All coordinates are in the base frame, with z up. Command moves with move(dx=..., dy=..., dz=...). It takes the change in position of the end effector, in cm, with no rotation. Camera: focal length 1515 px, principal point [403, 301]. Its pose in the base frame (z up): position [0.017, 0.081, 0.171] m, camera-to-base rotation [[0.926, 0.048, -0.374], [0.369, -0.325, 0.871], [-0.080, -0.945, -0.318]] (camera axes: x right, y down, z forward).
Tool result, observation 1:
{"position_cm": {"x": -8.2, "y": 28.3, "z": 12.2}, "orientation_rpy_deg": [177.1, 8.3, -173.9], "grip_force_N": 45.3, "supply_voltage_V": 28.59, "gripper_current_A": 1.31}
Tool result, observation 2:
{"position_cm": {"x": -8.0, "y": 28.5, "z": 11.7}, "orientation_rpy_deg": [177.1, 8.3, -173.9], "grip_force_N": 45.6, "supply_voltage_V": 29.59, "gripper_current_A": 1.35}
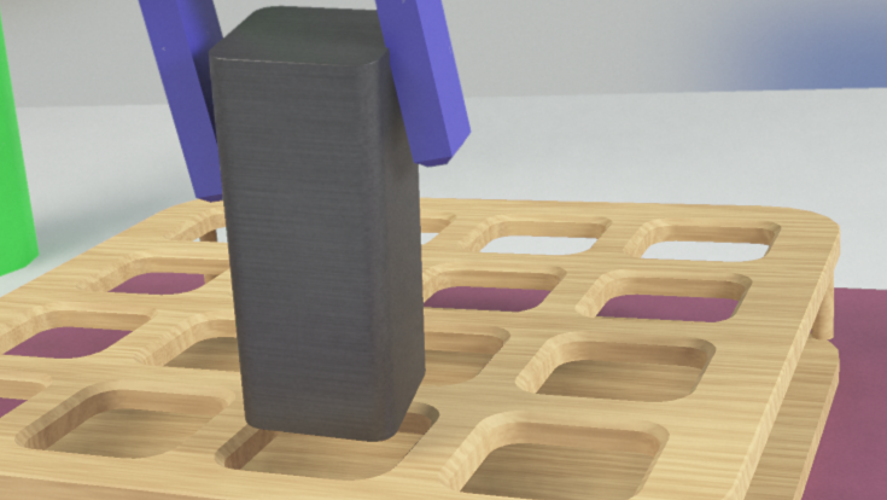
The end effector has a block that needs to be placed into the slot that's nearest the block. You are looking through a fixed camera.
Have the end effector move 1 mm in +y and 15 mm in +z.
move(dx=0.0, dy=0.1, dz=1.5)
